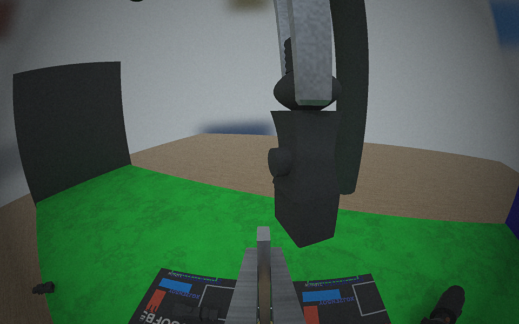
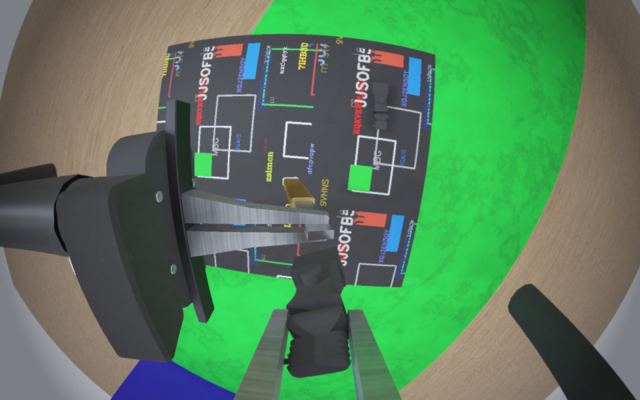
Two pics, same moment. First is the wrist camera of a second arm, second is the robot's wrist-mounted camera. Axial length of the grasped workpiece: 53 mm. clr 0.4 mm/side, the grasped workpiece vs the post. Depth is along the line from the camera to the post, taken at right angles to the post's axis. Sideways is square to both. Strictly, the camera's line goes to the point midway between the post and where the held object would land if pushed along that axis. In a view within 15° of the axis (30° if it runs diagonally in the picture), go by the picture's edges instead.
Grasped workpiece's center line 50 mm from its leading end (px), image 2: (318, 360)
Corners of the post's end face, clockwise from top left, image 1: (257, 226), (269, 226), (270, 240), (256, 240)
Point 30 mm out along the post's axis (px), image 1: (261, 132)
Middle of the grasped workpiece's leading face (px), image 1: (302, 226)
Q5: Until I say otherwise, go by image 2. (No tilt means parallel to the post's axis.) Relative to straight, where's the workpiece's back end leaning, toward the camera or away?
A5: It's leaning toward the camera.
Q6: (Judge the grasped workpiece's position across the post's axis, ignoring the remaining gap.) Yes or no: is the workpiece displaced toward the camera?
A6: No
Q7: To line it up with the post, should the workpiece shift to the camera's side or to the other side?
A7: the camera's side
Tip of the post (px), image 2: (321, 235)
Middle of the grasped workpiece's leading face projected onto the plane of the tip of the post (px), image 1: (301, 233)
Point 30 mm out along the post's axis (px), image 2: (343, 273)
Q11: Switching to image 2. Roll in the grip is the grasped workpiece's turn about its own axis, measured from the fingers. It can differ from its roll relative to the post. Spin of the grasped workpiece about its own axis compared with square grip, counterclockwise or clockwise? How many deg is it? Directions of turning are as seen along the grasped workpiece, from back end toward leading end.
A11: Counterclockwise, 17°
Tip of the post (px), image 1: (263, 233)
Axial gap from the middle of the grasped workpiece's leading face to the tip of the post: 2.2 mm
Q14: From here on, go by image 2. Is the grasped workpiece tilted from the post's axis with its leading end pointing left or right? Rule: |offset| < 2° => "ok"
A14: Right
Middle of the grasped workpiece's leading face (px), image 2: (318, 263)
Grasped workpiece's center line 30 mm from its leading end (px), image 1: (305, 123)
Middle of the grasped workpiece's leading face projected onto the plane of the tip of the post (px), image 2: (317, 261)
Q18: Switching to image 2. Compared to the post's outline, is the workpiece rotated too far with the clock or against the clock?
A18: against
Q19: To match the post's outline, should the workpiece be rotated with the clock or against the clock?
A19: with
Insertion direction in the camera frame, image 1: [0.02, 1.00, 0.07]
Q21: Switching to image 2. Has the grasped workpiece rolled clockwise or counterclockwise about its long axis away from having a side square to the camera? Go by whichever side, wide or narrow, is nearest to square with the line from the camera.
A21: Counterclockwise
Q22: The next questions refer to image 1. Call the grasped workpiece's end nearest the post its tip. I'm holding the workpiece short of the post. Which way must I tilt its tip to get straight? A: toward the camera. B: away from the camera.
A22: A
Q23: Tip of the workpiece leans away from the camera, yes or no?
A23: Yes
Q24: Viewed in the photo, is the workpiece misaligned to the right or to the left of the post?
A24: Right
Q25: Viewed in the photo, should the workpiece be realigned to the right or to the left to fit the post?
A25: Left
